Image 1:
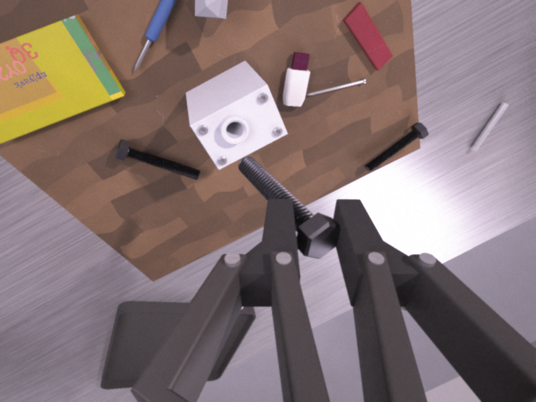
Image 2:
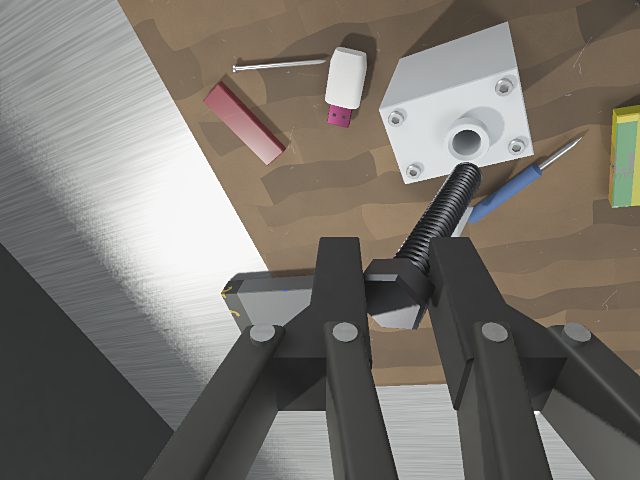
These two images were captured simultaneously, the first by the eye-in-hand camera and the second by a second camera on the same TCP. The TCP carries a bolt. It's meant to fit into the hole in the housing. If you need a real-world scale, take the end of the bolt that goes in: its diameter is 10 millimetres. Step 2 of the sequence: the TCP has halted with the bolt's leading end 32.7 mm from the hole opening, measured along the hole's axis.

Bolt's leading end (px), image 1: [246, 164]
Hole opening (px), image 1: [235, 131]
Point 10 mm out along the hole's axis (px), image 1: [238, 138]
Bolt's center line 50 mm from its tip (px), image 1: [299, 217]
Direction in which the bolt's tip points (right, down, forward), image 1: [-0.49, -0.52, 0.70]
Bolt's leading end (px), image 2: [467, 175]
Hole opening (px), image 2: [466, 144]
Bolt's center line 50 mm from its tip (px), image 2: [413, 263]
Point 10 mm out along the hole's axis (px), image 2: [466, 156]
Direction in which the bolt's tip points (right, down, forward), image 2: [0.49, -0.54, 0.69]
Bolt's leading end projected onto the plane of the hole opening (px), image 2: [468, 133]
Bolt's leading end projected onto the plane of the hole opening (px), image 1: [235, 138]
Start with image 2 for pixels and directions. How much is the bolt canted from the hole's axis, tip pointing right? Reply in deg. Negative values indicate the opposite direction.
14.3
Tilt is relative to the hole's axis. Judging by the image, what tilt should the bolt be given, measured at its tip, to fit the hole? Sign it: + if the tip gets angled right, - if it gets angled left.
-14.3°
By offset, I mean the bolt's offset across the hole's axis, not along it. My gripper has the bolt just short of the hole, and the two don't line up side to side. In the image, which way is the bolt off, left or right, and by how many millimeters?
Right, 0.7 mm
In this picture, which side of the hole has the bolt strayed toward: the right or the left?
It has strayed toward the right.
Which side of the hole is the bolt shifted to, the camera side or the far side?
The camera side, 4.7 mm.
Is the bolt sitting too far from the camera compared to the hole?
No
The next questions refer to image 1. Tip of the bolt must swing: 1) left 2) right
2
